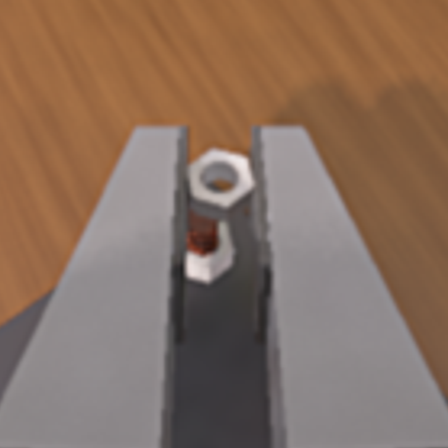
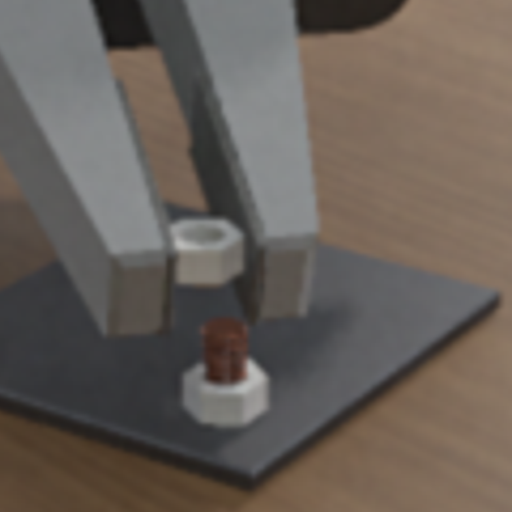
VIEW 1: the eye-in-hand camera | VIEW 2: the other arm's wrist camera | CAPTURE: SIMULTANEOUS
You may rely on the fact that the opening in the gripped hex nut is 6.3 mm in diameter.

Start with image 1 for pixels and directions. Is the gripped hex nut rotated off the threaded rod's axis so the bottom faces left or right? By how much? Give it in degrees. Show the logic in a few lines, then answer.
Bottom at x=219, y=195
10 mm back along its center line: x=220, y=158
If it were straight, that would be at x=220, y=158
The difference has a component of 0.0 px left
At about 6.54 px/mm, that's 0.0 / 6.54 = 0.0 mm
Its rear end leans asin(0.0 / 10) = 0° that way
Final answer: 0°
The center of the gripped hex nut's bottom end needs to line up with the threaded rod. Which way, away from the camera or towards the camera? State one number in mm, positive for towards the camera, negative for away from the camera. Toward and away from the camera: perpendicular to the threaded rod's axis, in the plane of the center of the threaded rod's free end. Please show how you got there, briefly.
Image 1: bottom at x=219, y=195, threaded rod at x=202, y=219
Image 2: bottom at x=201, y=270, threaded rod at x=225, y=326
Let g be the gap along the axis, d the offset away from image 1's camera, and s the offset to the right in image 1
s ≈ 2.9 mm
In image 1 it looks 3.8 mm out along the axis: 0.54 g + 0.84 d - 0.01 s = 3.8
In image 2 it looks 7.4 mm out along the axis: 0.9 g - 0.43 d - 0.11 s = 7.4
Solving: g = 8.2 mm, d = -0.7 mm
Final answer: -0.7
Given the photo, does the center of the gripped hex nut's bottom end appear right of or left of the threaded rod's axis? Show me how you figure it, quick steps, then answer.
Bottom at x=219, y=195, threaded rod at x=202, y=219
Gap along the axis ≈ 8.3 mm
Pushed straight on, it lands at x=219, y=222
Its miss has a component of 17.1 px right
Scale that way ≈ 5.93 px/mm
Offset = 17.1 / 5.93 = 2.9 mm
Final answer: Right
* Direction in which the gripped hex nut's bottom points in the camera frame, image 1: [0.00, 0.64, 0.77]
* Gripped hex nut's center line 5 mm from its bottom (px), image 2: x=201, y=235
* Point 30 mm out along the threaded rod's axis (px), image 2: x=223, y=115
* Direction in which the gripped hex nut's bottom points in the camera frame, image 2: [-0.03, 0.89, 0.45]
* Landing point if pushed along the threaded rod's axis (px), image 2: x=202, y=326
